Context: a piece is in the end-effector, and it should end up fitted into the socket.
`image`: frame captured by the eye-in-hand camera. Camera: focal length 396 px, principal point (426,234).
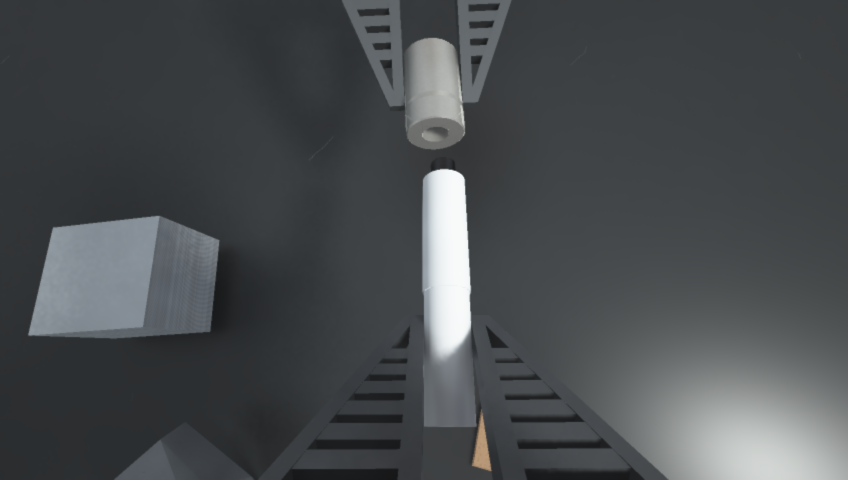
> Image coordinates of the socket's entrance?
(435,134)

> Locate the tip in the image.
(443,164)

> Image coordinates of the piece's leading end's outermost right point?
(455,163)

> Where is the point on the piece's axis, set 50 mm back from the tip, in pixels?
(447,338)

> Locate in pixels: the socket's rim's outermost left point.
(422,135)

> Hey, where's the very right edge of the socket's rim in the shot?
(448,133)

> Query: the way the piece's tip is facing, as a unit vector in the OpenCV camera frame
[0.00, -0.89, 0.45]

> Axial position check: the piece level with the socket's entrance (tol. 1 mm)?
no

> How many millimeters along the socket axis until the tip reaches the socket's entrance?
10.1 mm

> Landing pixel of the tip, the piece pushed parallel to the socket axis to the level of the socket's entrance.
(440,133)

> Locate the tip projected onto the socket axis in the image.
(437,164)

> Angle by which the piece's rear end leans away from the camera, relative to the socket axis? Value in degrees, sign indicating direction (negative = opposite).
-8.2

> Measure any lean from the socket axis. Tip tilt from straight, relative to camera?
8.2° away from the camera.

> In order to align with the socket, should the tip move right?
no

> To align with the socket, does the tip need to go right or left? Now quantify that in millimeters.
left, 1.5 mm

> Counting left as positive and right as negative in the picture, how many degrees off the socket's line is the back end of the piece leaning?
2.3°

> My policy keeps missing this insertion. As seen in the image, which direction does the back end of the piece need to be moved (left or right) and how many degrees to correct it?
Right, 2.3 degrees
